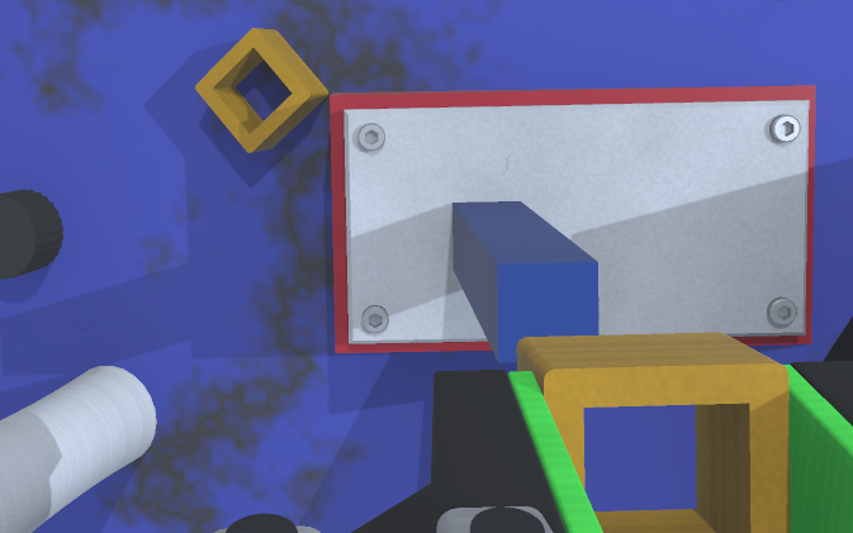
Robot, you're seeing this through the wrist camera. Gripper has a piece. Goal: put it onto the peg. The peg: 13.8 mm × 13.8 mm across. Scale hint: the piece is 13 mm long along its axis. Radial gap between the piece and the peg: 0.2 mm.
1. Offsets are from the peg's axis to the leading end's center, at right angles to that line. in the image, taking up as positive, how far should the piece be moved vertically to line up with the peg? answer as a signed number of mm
+3 mm

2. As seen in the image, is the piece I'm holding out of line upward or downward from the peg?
downward

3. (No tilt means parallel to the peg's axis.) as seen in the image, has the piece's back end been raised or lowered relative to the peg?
it's been raised.

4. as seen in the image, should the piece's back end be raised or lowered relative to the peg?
it should be lowered.

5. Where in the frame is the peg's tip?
(548, 312)

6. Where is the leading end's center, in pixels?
(623, 439)

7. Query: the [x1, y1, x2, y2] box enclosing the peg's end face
[497, 262, 598, 362]

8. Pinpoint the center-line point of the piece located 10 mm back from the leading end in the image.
(657, 476)

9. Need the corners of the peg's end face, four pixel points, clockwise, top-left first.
(497, 264), (598, 262), (598, 360), (498, 362)

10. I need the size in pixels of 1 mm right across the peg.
7.3

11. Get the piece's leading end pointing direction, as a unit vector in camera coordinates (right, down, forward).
[-0.02, -0.03, 1.00]

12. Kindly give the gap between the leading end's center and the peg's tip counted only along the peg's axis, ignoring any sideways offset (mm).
39

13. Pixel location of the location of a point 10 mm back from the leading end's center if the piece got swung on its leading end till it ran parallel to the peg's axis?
(654, 481)

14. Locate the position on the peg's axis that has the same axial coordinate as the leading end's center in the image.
(624, 407)

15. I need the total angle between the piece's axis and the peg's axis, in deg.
3
